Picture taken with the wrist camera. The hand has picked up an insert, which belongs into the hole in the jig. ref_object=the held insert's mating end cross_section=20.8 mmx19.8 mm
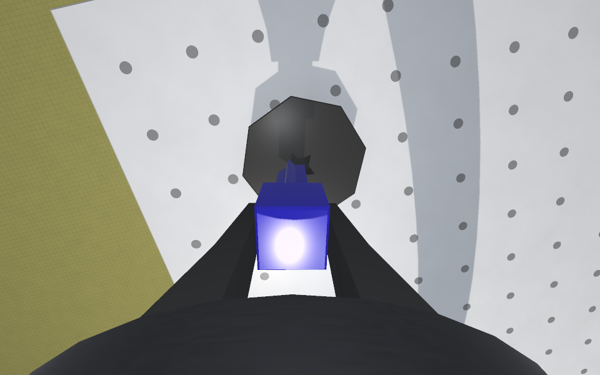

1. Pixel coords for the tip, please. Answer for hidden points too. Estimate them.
[292, 171]

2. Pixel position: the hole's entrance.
[299, 167]

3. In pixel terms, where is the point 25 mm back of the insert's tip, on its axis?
[292, 182]

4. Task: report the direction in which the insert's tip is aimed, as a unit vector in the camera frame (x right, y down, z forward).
[-0.03, -0.32, 0.95]

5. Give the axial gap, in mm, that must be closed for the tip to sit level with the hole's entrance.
Can't tell exactly from nearly end-on: roughly 9 to 30 mm. A side view would help.

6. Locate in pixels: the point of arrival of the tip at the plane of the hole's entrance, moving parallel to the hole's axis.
[291, 168]

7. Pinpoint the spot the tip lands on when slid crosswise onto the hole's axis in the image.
[301, 170]

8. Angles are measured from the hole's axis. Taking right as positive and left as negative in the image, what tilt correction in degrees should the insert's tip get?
-3°

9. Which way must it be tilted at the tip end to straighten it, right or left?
left

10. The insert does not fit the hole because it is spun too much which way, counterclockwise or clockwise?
clockwise

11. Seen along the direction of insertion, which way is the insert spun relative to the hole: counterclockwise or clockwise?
It's spun clockwise.

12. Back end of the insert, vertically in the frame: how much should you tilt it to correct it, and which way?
3°, up

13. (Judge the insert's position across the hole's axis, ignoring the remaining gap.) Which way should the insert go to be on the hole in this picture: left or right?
right

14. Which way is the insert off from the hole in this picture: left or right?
left
